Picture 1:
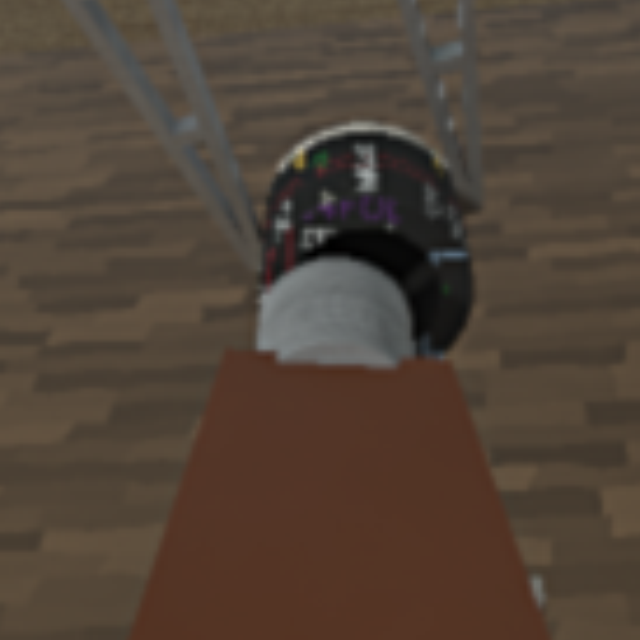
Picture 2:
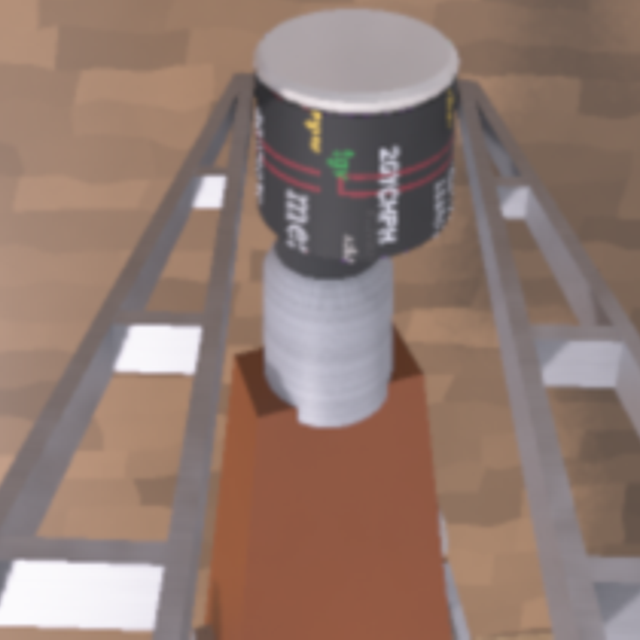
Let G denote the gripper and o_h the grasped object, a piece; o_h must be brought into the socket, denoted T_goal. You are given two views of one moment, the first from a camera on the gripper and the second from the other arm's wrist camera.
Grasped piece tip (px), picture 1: (334, 312)
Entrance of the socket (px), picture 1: (366, 295)
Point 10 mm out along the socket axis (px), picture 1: (367, 326)
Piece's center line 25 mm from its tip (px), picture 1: (334, 398)
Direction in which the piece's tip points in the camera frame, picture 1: [0.05, -0.51, 0.86]
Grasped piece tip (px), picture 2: (328, 245)
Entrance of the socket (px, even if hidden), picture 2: (354, 200)
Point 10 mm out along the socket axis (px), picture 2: (353, 247)
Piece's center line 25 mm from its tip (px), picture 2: (327, 359)
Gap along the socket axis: 7.7 mm
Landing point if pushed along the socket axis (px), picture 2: (328, 209)
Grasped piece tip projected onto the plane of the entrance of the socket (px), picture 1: (334, 288)
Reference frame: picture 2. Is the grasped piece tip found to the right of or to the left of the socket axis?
Left
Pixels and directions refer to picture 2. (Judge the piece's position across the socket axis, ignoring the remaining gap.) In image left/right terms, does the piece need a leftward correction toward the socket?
No
